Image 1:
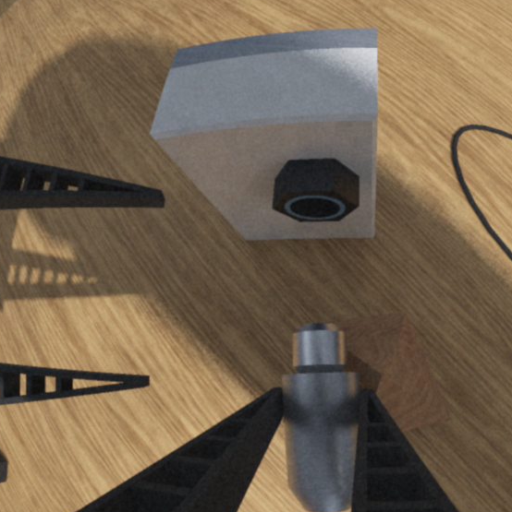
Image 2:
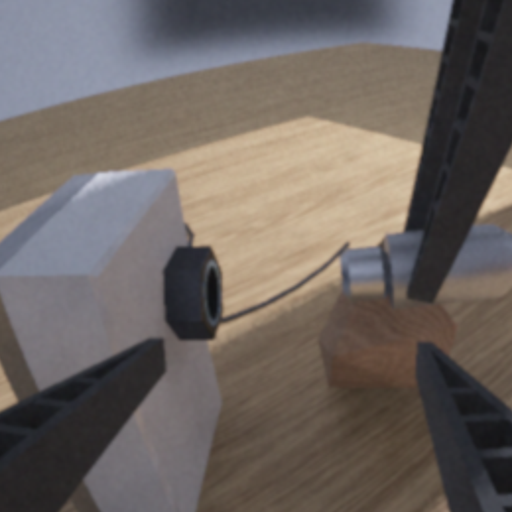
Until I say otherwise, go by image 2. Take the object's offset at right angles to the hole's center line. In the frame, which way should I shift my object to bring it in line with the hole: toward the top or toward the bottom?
bottom
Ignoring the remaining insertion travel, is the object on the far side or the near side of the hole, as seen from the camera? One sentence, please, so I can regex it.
It is on the far side.
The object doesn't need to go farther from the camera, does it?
No, it doesn't.
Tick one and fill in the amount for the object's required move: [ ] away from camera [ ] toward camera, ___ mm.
Toward camera, 0.8 mm
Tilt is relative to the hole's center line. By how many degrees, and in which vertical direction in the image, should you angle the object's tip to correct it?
3° up
